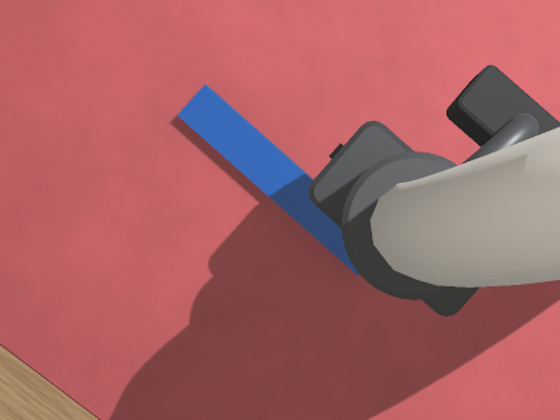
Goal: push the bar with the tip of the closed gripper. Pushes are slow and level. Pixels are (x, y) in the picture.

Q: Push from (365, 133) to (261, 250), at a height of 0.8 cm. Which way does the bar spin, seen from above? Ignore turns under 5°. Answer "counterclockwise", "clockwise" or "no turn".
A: clockwise
